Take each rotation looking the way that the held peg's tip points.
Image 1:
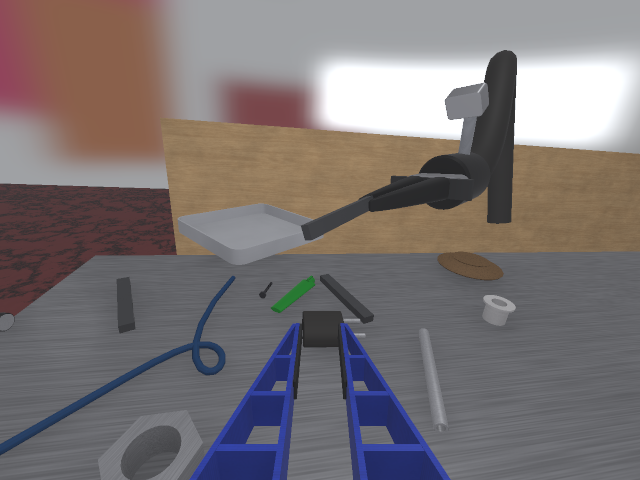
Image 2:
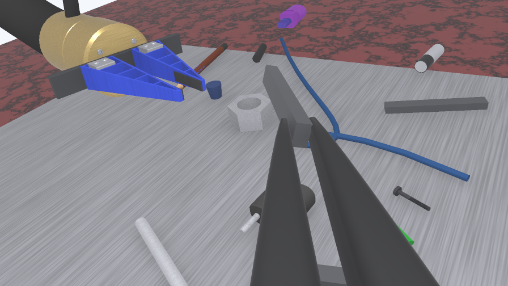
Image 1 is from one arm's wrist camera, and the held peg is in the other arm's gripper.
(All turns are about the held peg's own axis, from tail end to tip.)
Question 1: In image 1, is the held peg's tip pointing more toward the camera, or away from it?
toward
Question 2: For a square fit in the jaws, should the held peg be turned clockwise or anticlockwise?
anticlockwise
